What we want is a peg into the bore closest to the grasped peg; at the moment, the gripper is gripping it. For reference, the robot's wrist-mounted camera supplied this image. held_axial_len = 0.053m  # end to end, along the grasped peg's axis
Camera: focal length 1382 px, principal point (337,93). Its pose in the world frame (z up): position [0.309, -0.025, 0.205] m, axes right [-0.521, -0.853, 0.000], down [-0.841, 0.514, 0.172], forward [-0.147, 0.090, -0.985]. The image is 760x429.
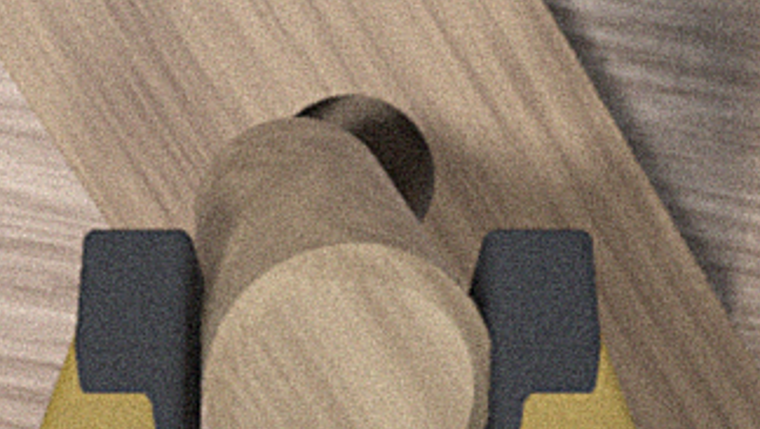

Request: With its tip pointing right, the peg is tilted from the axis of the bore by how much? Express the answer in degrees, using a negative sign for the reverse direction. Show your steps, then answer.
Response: Tip at (291,209)
50 mm back along its center line: (349,379)
If it were straight, that would be at (269,383)
The difference has a component of 80.3 px right
At about 13.66 px/mm, that's 80.3 / 13.66 = 5.9 mm
Its rear end leans asin(5.9 / 50) = 7° that way, so its tip points left
Answer: -7
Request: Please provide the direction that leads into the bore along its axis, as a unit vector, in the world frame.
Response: [0.00, 0.00, -1.00]
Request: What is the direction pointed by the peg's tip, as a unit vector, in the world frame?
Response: [0.06, 0.10, -0.99]
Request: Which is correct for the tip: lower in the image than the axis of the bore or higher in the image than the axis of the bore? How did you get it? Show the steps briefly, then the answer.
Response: Tip at (291,209), bore at (350,177)
Gap along the axis ≈ 27.9 mm
Pushed straight in, it lands at (298,154)
Its miss has a component of 23.5 px up in the image
Scale that way ≈ 7.58 px/mm
Offset = 23.5 / 7.58 = 3.1 mm
Answer: Higher
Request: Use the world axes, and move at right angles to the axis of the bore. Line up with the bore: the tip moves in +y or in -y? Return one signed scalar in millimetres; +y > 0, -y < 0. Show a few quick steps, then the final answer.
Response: Move right ≈ 6.6 mm, along [-0.52, -0.85, 0.00]
Move down in the image ≈ 3.1 mm, along [-0.85, 0.52, 0.00]
y: 6.6 × -0.85 + 3.1 × 0.52 = -4.0 mm
Answer: -4.0
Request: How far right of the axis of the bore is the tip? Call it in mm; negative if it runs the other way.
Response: -6.6
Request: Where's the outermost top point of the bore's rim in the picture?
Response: (350,94)
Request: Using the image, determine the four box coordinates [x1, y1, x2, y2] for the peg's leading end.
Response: [212, 132, 369, 285]
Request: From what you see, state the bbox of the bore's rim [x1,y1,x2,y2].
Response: [265, 94, 434, 259]
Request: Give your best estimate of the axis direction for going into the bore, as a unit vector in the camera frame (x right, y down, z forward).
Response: [0.00, -0.17, 0.99]
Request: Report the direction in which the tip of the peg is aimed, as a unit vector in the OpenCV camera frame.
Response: [-0.12, -0.17, 0.98]
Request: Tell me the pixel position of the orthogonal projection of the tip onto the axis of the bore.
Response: (352,237)
